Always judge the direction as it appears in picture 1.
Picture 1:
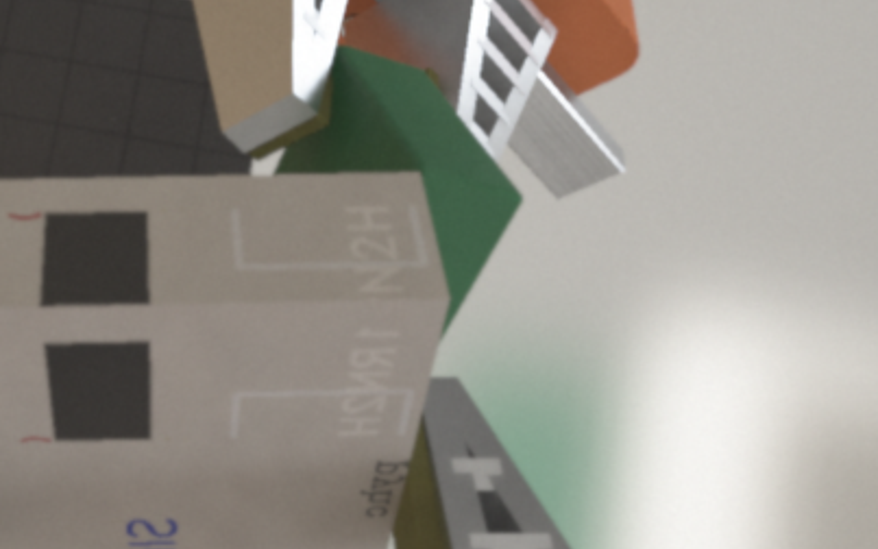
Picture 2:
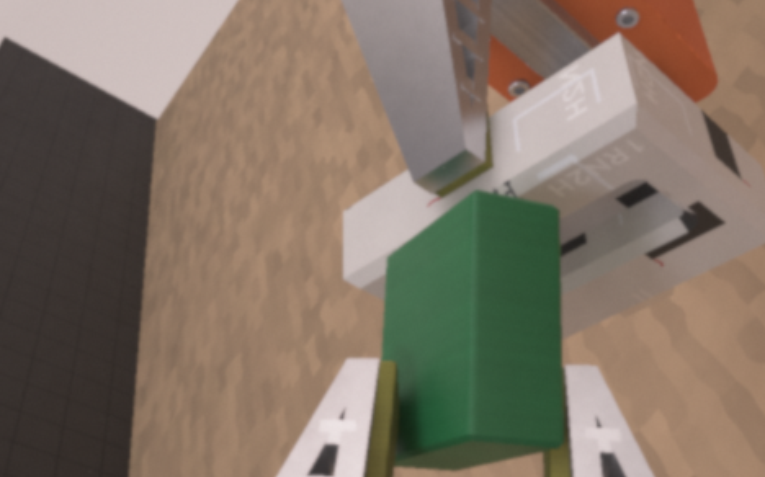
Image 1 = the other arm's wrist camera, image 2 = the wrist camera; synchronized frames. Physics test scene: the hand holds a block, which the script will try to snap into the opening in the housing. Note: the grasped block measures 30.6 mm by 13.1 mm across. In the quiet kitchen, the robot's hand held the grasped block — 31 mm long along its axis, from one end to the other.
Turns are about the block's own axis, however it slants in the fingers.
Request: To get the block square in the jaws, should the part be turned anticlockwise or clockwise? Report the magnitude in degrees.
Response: Clockwise, 26°
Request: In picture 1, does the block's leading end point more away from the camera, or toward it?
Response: Toward
